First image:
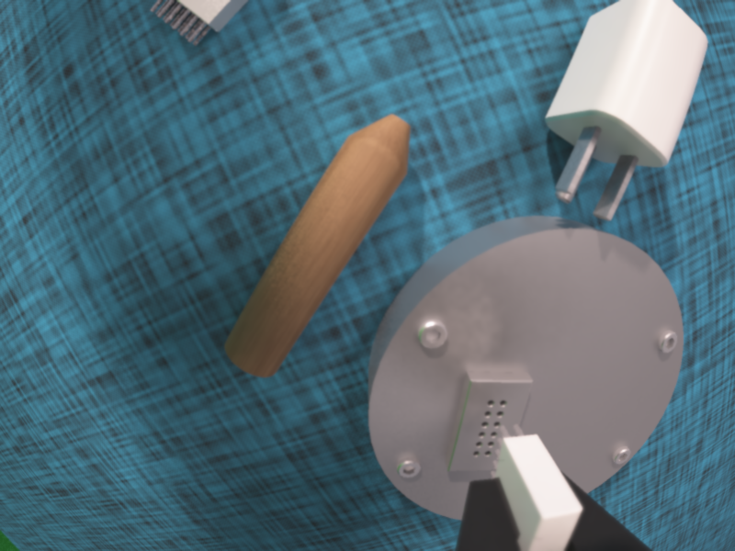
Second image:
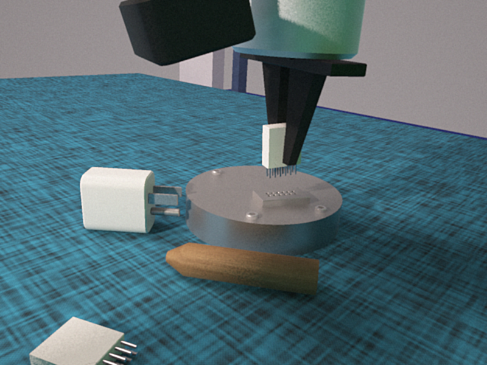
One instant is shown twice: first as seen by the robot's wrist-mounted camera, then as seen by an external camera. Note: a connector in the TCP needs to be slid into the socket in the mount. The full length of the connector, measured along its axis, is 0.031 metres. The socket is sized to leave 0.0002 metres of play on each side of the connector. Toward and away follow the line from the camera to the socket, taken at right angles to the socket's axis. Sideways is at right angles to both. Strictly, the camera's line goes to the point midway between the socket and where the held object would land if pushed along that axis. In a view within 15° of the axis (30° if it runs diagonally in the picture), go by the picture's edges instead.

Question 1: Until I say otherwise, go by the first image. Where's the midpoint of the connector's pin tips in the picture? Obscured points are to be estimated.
(503, 456)
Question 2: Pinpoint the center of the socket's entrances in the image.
(489, 429)
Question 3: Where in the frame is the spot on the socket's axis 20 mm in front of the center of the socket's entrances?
(510, 481)
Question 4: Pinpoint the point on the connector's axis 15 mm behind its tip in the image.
(522, 497)
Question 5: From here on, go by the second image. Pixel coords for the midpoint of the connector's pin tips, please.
(281, 175)
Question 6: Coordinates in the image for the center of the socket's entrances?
(281, 193)
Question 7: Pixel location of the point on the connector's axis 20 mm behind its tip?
(282, 143)
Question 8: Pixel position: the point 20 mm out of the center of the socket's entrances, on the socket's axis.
(284, 163)
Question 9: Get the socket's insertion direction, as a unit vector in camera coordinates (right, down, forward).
[-0.05, 0.94, 0.35]
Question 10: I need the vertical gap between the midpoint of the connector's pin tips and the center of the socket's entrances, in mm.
12
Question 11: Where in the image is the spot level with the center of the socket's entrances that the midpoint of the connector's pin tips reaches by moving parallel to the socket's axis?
(279, 193)
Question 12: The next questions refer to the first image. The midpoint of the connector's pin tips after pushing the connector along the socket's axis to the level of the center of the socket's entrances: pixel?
(490, 426)
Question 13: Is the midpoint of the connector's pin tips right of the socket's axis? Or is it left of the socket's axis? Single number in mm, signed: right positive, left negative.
1
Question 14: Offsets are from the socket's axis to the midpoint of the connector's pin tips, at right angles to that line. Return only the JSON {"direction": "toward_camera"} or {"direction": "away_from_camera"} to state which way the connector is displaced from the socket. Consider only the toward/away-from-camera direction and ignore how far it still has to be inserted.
{"direction": "toward_camera"}
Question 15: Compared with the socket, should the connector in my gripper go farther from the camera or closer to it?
It should go farther from the camera.
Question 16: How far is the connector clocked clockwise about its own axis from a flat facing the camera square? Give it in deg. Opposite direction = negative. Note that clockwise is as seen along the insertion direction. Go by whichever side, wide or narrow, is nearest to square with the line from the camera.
28
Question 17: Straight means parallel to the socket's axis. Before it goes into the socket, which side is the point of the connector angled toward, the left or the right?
It's angled toward the left.
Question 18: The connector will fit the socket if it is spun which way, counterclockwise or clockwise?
clockwise
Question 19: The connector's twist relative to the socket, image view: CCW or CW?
CCW
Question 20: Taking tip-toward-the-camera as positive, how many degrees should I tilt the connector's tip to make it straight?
3 degrees
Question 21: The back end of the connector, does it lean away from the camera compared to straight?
No
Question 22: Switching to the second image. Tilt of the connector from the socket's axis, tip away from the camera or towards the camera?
Away
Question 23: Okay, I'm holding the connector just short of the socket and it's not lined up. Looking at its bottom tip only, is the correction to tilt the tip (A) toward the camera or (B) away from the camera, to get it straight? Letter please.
A
